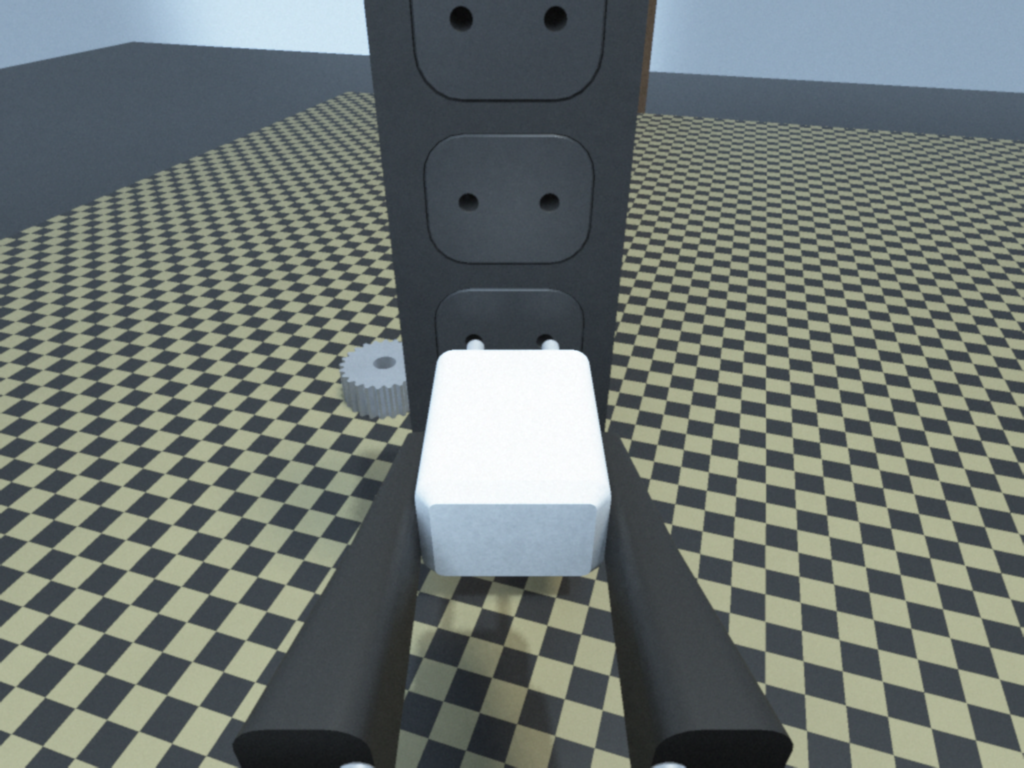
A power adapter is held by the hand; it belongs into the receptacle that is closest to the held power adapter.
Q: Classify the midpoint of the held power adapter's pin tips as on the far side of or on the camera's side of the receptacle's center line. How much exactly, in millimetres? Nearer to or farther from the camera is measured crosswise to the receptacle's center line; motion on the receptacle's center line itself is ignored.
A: camera's side, 3 mm
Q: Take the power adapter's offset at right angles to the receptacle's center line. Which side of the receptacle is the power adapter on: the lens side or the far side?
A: the lens side
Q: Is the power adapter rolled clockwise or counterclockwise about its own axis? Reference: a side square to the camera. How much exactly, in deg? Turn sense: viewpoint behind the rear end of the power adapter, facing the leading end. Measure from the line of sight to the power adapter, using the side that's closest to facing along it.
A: 0 degrees
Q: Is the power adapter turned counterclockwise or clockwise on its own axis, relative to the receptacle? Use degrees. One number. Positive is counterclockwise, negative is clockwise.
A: 0
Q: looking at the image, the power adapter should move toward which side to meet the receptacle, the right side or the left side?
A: the left side
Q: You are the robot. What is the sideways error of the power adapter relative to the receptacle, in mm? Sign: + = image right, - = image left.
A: +1 mm
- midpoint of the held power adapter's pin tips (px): [513, 346]
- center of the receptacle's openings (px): [509, 341]
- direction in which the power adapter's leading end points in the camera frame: [0.00, -0.58, 0.81]
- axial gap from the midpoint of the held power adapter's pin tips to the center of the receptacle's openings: 8 mm
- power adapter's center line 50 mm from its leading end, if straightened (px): [513, 482]
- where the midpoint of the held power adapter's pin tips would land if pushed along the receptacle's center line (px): [513, 331]
